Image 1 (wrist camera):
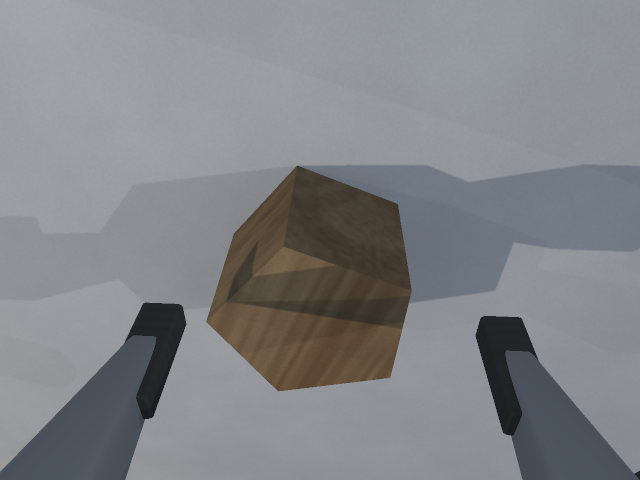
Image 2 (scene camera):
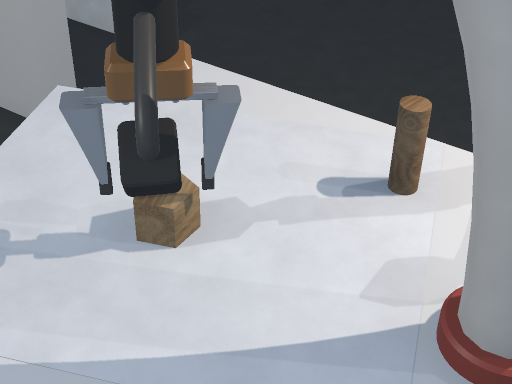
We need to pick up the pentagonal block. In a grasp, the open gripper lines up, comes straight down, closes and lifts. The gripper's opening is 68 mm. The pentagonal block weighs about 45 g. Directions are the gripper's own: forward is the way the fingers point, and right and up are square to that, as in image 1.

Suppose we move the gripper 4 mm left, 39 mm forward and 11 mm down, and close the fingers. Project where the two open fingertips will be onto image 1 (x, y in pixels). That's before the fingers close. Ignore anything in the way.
(209, 249) and (428, 257)

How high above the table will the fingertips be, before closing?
9 mm

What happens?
It's held firmly, and lifts cleanly.

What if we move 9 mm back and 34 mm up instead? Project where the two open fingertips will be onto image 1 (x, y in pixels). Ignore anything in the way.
(143, 212) and (527, 225)

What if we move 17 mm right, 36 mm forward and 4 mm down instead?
(275, 239) and (506, 247)

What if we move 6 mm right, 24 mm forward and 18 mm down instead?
(234, 300) and (466, 309)

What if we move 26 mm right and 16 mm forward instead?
(300, 274) and (566, 284)

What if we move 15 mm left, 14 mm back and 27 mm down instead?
(124, 430) and (403, 443)

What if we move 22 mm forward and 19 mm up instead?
(197, 194) and (473, 203)

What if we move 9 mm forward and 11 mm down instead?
(200, 318) and (461, 329)
